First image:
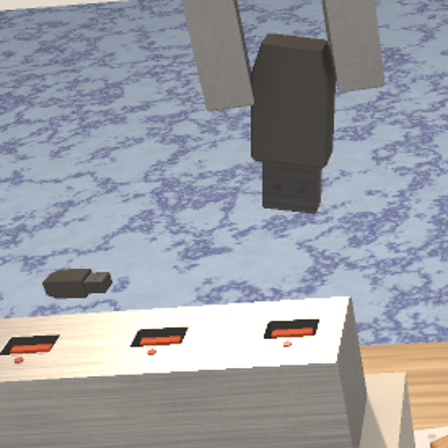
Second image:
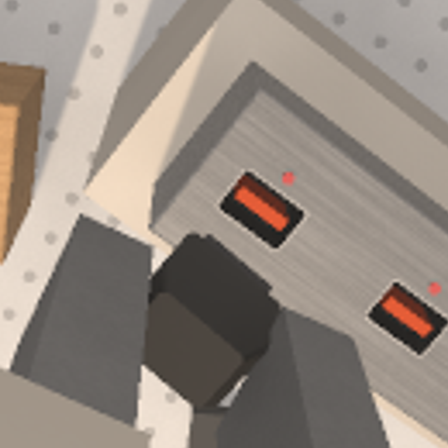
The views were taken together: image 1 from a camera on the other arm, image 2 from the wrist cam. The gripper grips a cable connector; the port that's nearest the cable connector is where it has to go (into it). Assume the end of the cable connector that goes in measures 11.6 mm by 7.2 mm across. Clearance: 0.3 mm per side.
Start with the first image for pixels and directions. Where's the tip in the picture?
(292, 204)
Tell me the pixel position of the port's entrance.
(291, 328)
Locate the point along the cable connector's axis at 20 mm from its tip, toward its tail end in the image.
(293, 114)
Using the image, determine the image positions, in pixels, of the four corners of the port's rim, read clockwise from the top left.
(268, 321), (320, 318), (315, 336), (262, 339)
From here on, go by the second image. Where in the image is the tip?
(224, 278)
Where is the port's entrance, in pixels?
(261, 210)
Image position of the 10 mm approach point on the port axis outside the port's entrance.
(265, 228)
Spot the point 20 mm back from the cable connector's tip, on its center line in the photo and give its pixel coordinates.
(201, 316)
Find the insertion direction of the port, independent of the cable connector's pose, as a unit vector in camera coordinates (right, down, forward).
[-0.02, -0.19, 0.98]
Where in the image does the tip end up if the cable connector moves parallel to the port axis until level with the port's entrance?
(219, 221)
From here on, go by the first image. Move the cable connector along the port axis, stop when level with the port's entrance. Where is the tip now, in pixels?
(313, 315)
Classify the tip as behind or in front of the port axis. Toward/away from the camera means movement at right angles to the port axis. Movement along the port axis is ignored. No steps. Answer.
behind
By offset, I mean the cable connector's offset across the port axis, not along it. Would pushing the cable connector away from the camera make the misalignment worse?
Yes
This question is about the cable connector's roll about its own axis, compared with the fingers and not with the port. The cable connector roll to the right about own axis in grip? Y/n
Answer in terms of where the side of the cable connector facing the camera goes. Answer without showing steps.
no
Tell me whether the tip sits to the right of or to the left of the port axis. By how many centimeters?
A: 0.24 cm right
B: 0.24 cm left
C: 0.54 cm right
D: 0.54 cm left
C
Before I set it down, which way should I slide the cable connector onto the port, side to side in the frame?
Left
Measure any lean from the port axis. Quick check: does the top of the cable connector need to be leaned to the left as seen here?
Yes.
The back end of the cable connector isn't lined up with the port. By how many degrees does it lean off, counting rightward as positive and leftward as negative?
+10.8°
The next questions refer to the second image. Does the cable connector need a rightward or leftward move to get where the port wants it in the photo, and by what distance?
Rightward, 6.9 mm
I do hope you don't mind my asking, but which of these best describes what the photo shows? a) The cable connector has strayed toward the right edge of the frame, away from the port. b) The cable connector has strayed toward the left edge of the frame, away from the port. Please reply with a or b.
b
